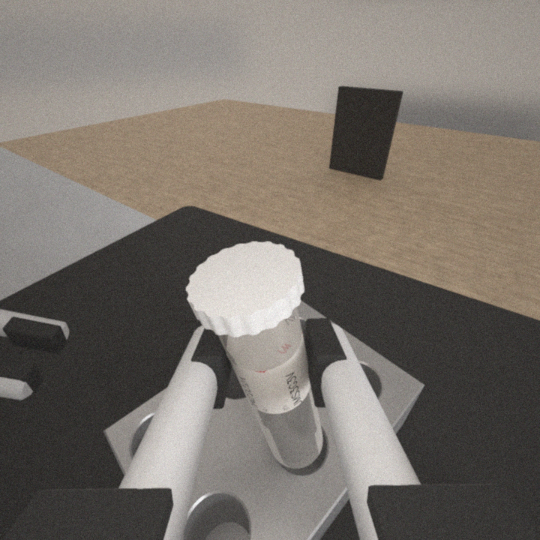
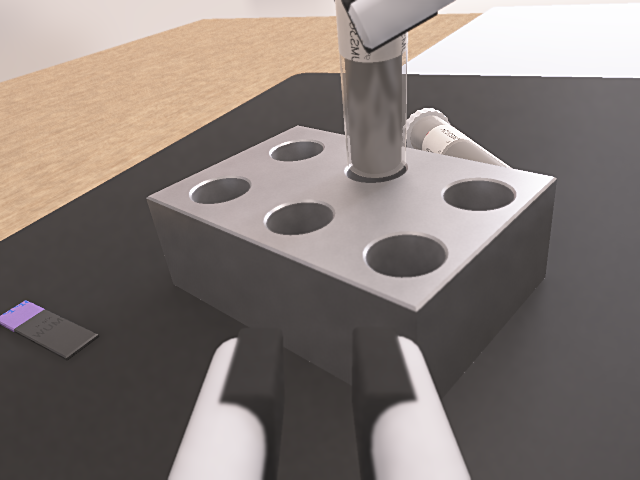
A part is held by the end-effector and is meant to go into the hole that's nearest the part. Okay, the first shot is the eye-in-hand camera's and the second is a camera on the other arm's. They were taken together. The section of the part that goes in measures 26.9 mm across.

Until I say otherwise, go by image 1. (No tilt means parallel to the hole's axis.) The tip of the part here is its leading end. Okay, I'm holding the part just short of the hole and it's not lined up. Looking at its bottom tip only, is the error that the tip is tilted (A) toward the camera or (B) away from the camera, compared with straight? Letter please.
B

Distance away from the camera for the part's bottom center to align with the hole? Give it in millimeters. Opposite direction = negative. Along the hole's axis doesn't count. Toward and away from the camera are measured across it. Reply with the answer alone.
+0.5

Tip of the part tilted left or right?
Right

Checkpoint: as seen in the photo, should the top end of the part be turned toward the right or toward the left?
right

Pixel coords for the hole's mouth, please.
(299, 442)

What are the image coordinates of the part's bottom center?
(296, 439)

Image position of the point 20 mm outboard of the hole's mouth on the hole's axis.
(302, 424)

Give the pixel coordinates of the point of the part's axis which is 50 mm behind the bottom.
(278, 385)

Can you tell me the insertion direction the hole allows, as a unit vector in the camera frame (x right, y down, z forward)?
[0.00, 0.79, 0.61]

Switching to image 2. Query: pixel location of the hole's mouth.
(376, 168)

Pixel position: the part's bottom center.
(376, 162)

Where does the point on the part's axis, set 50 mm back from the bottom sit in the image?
(373, 57)

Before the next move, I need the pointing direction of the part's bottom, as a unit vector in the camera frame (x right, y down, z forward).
[0.09, 0.74, 0.67]

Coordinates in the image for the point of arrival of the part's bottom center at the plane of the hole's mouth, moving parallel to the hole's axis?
(376, 170)

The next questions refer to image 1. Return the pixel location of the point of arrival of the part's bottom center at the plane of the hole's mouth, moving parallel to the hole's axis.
(295, 442)

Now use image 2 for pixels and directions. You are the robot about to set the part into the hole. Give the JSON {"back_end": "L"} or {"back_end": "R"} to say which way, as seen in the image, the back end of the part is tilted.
{"back_end": "R"}

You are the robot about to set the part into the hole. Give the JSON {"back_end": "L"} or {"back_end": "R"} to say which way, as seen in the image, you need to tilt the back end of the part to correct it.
{"back_end": "L"}
